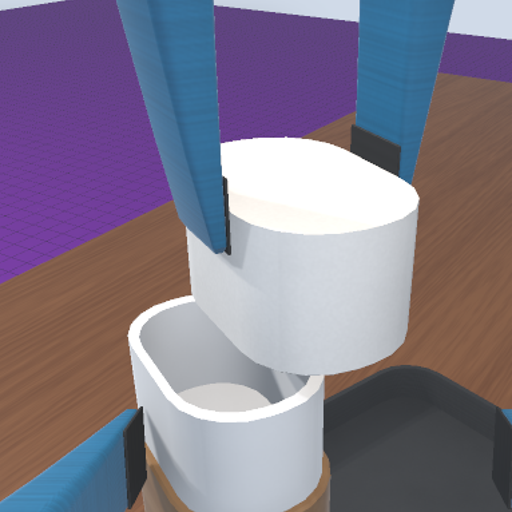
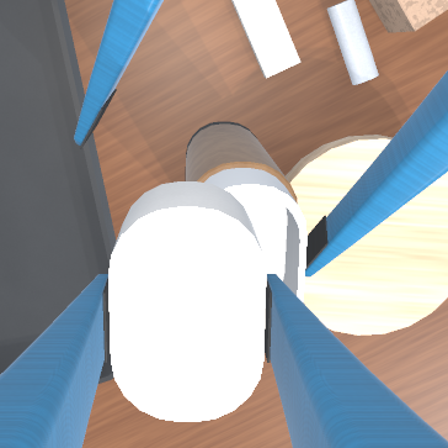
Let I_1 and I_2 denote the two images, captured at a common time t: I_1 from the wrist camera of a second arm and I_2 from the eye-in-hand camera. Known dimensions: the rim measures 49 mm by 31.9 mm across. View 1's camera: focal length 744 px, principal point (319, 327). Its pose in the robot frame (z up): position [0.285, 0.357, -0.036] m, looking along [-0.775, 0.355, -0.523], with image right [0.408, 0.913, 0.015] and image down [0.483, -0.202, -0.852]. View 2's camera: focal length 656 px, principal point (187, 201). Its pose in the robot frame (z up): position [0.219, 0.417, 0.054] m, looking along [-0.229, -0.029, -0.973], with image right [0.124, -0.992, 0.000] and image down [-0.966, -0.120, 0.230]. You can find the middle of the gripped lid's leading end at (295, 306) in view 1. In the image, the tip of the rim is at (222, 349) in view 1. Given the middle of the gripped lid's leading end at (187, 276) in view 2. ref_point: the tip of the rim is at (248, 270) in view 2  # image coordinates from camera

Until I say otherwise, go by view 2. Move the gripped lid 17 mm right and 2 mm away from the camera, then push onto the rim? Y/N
Yes. It's already straight, so go ahead.
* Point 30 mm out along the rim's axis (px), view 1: (214, 212)
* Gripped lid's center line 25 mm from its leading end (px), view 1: (295, 194)
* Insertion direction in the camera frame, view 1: [-0.02, 0.85, 0.52]
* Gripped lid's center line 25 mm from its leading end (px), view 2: (187, 313)
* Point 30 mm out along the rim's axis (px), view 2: (259, 312)
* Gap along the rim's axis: 5 mm
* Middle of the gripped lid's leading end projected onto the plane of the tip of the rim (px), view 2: (187, 270)
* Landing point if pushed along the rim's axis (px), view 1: (295, 327)
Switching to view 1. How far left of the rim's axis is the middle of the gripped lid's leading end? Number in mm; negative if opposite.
-15
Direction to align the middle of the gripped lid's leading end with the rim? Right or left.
Left
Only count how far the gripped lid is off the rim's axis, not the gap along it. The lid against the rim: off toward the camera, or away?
away
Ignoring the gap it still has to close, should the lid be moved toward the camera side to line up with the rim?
Yes
